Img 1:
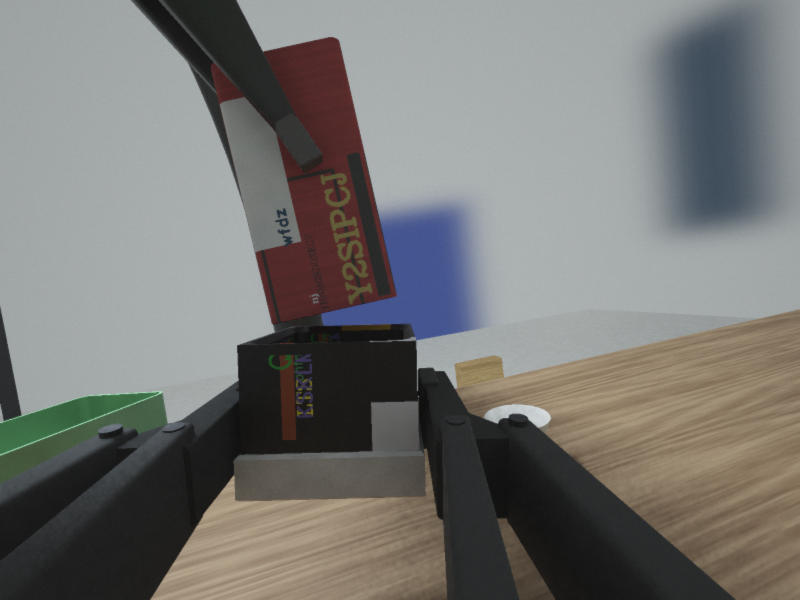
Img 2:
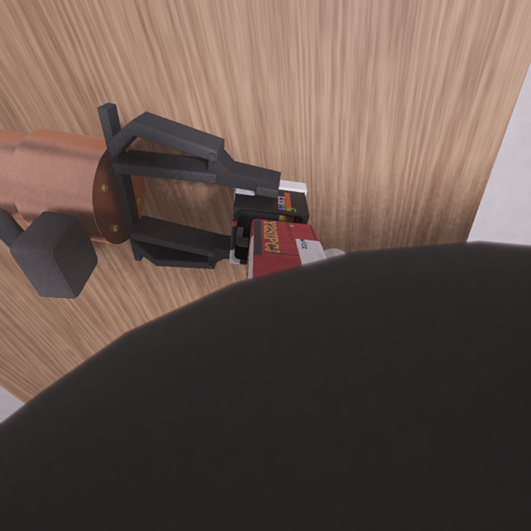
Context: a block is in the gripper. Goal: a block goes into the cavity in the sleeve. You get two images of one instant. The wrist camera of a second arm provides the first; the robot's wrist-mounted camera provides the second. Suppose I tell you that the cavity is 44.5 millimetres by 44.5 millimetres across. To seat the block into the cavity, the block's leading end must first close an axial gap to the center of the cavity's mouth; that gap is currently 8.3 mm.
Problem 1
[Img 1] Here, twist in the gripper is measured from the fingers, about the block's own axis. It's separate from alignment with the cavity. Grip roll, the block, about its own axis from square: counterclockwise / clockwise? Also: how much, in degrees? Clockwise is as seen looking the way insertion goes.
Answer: 7° clockwise

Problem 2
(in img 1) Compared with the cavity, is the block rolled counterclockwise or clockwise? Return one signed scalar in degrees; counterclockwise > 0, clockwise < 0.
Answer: 1

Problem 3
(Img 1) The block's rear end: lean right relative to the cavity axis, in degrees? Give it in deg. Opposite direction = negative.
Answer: -11

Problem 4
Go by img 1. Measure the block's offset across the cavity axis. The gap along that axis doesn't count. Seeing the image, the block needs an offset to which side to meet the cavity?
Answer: The left

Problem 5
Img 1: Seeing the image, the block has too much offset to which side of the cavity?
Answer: The right

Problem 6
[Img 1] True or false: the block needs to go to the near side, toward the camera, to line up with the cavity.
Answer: True
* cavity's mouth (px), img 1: x=341, y=332
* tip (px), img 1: x=342, y=307
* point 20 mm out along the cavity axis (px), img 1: x=339, y=275
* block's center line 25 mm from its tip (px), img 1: x=328, y=243
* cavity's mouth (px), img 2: x=266, y=241
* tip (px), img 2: x=278, y=249
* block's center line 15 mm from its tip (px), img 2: x=280, y=260
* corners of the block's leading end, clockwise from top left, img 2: x=252, y=218, x=314, y=225, x=302, y=276, x=246, y=271
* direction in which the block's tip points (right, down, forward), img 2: [-0.03, -0.53, 0.85]
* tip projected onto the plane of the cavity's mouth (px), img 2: x=278, y=242
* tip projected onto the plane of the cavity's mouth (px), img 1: x=343, y=329

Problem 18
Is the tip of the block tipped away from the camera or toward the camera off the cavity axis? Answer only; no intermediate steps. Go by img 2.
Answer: away

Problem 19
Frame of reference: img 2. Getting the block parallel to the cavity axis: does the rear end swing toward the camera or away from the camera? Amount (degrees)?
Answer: 11° away
